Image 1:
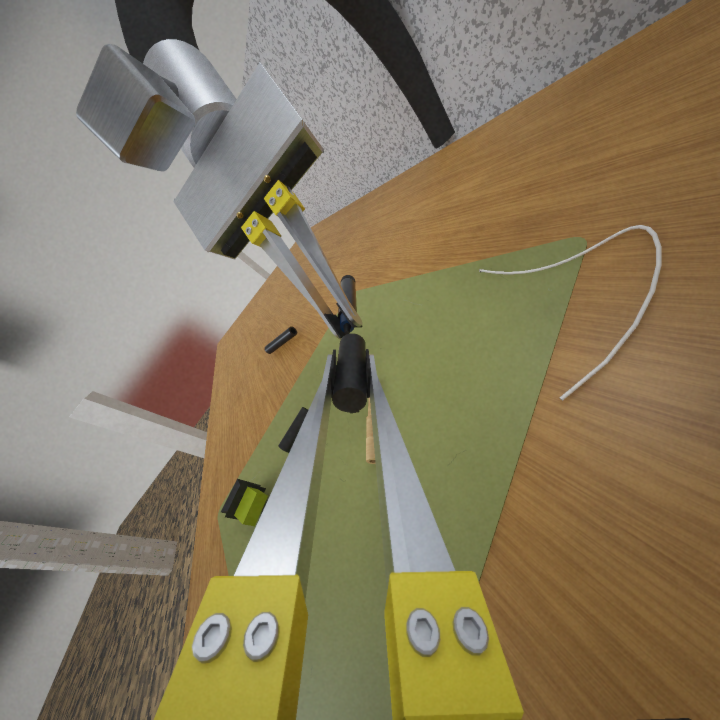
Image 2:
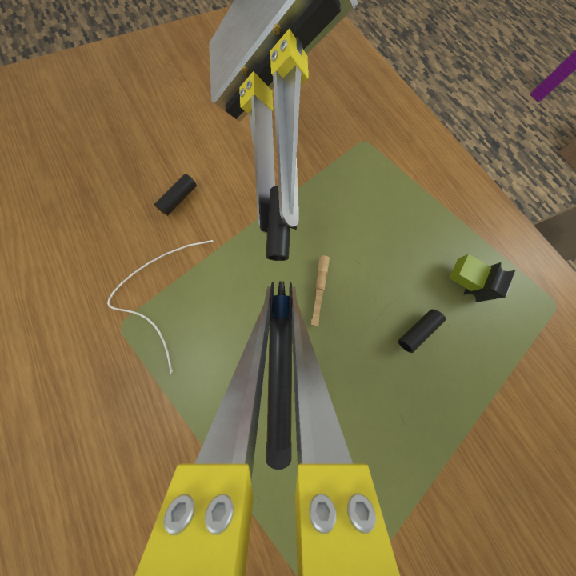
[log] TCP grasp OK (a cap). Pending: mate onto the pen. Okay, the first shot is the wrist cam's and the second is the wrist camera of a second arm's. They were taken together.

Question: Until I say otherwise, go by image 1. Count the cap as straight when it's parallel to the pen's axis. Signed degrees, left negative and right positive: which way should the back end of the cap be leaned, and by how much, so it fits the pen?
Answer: +2°
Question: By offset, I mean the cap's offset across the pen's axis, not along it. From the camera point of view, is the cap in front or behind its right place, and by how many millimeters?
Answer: In front, 1 mm
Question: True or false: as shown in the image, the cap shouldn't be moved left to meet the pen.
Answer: False
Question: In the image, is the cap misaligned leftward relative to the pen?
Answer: No
